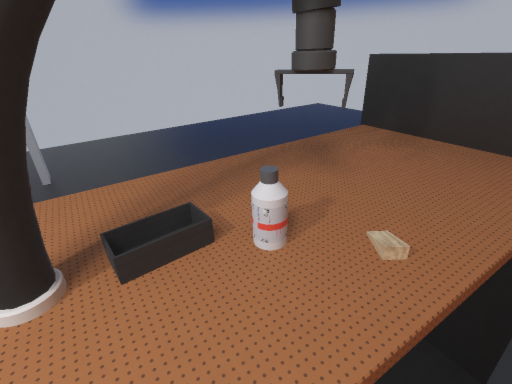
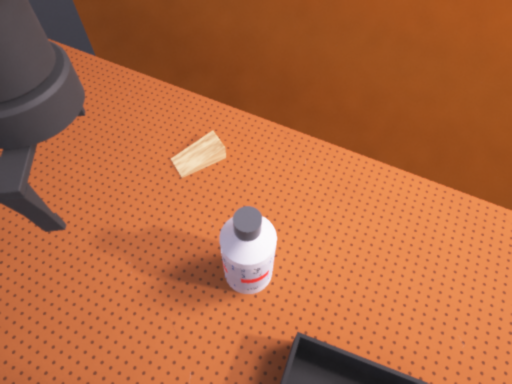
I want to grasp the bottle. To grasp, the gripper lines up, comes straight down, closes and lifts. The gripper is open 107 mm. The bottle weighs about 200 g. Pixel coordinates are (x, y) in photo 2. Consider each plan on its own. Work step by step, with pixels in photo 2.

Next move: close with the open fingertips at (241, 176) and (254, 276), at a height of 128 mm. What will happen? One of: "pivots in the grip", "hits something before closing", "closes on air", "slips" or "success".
Way in: clear.
The fingers overlap it by 5 mm from their tips.
Width at the pads: 27 mm
Once gripped, the pads press on it head-on.
Weight: about 200 g
Center of mass: (248, 252), 1 mm horizontally from the middle of where it's gripped
The pads can hold that.
Answer: success

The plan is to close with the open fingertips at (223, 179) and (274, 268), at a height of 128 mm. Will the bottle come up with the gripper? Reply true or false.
Way in: clear.
The fingers overlap it by 5 mm from their tips.
Width at the pads: 27 mm
Once gripped, the pads press on it head-on.
Weight: about 200 g
Center of mass: (248, 252), 1 mm horizontally from the middle of where it's gripped
The pads can hold that.
Answer: true

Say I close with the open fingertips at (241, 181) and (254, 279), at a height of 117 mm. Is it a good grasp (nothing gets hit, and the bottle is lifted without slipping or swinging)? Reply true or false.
Way in: clear.
The fingers overlap it by 16 mm from their tips.
Width at the pads: 27 mm
Once gripped, the pads press on it head-on.
Weight: about 200 g
Center of mass: (248, 252), 0 mm horizontally from the middle of where it's gripped
The pads can hold that.
Answer: true

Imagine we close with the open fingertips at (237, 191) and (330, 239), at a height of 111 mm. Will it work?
Way in: clear.
Between the pads: nothing. They close 11 mm to the side of it.
Answer: No.

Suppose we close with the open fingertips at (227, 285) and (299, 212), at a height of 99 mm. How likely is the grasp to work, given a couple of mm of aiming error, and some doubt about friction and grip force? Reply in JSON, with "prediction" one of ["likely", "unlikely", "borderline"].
Way in: clear.
The fingers overlap it by 12 mm from their tips.
They meet a corner or a slope.
That's too steep for friction to hold.
Answer: {"prediction": "unlikely"}
